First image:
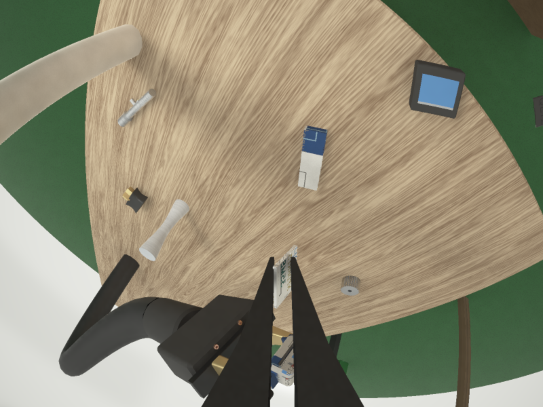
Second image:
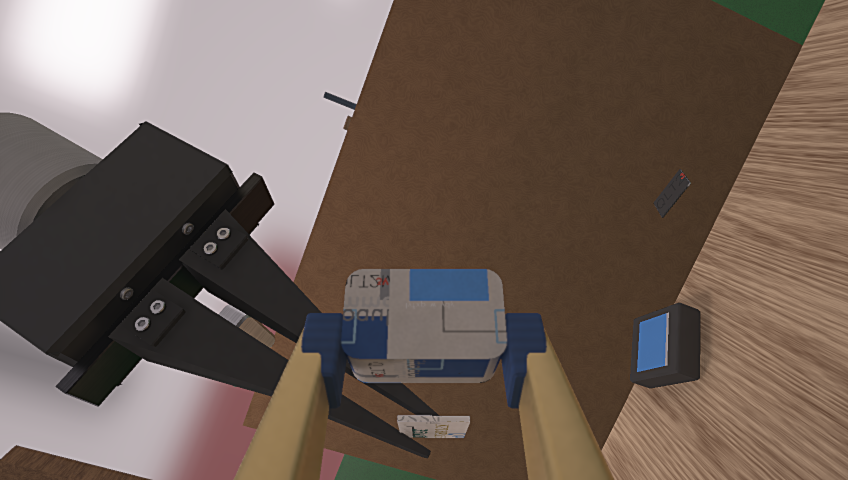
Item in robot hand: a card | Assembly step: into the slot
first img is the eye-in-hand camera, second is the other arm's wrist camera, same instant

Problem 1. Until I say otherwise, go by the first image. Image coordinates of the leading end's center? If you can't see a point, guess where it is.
[285, 296]

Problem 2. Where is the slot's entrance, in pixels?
[287, 352]

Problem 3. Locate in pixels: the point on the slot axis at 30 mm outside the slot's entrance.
[288, 328]

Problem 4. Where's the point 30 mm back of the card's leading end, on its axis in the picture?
[285, 258]

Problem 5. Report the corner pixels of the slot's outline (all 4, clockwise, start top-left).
[294, 341], [297, 342], [280, 365], [277, 363]

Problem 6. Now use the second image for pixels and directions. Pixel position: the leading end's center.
[433, 418]

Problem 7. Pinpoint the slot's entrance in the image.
[420, 351]

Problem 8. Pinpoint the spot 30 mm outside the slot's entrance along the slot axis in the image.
[420, 382]

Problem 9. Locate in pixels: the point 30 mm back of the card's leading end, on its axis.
[432, 434]

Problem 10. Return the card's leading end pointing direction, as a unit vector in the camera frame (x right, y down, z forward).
[0.00, -0.49, -0.87]

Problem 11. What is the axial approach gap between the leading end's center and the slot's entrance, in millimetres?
55.2 mm

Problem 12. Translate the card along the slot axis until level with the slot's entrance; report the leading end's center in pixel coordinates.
[437, 374]

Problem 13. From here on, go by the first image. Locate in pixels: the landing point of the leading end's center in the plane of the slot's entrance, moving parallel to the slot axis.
[283, 346]

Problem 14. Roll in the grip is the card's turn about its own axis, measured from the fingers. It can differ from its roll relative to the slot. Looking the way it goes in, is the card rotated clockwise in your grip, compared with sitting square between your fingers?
Yes

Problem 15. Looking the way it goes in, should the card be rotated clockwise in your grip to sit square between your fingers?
No

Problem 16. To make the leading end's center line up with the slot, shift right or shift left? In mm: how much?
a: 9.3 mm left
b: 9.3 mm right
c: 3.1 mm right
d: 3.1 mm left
c

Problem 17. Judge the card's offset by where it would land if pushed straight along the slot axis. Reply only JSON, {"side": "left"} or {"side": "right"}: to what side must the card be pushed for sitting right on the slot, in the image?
{"side": "right"}

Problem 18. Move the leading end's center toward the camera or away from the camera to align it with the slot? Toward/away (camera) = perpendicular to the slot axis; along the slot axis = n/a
toward

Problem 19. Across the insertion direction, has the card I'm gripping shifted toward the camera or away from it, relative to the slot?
It has shifted away from the camera.
